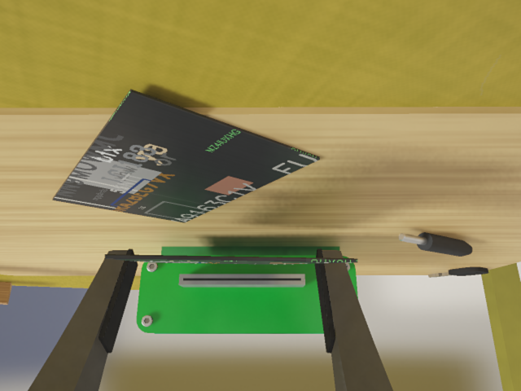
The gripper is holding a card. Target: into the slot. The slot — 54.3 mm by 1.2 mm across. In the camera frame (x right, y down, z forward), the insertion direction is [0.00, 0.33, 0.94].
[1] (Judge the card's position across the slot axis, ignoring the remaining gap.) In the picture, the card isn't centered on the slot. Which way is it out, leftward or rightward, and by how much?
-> Leftward, 10.5 mm

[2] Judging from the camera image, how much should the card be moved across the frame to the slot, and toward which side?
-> 10.5 mm toward the right

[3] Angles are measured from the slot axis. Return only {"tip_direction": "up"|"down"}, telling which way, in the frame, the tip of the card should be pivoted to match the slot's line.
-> {"tip_direction": "down"}

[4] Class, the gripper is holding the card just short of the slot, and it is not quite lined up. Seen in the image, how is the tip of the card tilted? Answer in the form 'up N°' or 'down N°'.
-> up 8.5°

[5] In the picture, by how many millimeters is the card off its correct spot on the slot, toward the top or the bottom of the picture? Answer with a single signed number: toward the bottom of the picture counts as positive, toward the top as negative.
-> -5.6 mm

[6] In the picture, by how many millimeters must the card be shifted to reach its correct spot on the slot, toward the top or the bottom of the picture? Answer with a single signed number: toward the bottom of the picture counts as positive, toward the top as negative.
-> +5.6 mm

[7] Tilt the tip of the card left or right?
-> Right

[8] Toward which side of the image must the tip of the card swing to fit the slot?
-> Right

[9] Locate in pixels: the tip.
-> [216, 262]

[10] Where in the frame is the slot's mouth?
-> [242, 279]

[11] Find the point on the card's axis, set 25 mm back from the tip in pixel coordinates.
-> [220, 261]

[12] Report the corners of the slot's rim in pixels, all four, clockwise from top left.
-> [185, 278], [298, 278], [298, 280], [185, 280]

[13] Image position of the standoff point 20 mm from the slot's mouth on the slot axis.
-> [239, 273]

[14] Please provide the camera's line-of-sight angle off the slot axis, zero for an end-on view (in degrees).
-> 7.3

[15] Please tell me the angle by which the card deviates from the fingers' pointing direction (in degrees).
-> 53.0

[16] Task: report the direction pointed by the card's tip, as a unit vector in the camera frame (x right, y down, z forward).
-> [-0.16, 0.18, 0.97]

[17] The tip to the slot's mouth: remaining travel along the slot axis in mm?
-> Unclear when looking along the axis: roughly 11 to 30 mm. A look from the side would settle it.

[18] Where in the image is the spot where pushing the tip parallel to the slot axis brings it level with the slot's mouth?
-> [219, 267]

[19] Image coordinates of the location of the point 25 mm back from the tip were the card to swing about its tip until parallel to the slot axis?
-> [209, 251]
